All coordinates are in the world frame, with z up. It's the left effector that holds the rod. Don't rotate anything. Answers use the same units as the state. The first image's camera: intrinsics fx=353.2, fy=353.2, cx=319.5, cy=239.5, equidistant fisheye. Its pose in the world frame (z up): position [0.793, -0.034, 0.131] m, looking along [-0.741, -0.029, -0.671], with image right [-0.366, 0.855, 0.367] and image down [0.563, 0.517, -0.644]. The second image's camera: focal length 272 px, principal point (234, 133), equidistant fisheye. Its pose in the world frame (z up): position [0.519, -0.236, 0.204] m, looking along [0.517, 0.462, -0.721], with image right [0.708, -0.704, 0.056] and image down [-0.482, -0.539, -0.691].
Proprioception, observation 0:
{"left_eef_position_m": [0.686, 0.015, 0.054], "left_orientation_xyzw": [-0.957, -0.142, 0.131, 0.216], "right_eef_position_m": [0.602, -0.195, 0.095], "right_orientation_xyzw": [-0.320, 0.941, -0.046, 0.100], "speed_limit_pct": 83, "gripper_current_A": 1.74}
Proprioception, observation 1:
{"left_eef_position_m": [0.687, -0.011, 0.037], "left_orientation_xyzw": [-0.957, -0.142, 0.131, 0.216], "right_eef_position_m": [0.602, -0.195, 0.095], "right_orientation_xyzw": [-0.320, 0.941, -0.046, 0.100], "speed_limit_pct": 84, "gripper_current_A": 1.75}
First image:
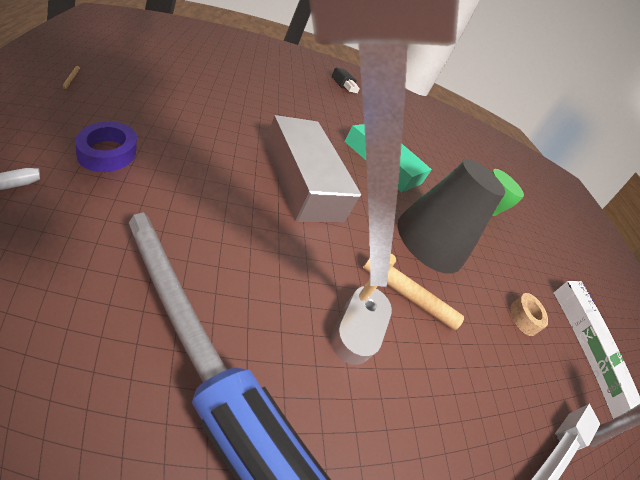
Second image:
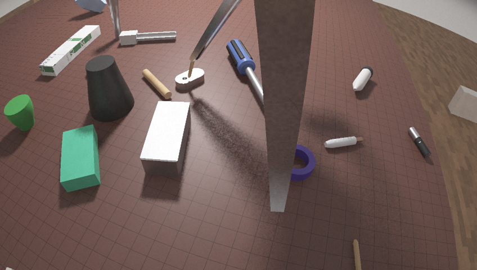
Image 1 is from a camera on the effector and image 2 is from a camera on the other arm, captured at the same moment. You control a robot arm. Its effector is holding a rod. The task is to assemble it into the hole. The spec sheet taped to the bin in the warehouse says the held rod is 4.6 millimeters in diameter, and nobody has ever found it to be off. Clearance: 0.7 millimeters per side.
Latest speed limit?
84%
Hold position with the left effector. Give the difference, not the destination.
[0.000, 0.000, 0.000]
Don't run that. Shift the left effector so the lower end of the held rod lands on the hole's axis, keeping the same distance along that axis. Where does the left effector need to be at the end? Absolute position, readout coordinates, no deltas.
[0.685, -0.005, 0.037]
